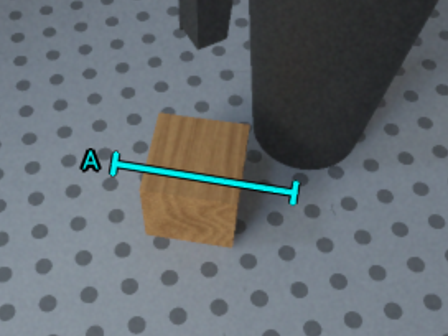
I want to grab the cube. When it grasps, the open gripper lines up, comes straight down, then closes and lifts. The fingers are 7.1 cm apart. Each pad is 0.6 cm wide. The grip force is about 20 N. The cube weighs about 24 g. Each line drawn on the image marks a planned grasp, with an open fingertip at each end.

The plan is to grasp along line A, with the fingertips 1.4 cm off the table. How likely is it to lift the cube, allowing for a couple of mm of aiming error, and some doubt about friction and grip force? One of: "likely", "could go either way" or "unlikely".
likely
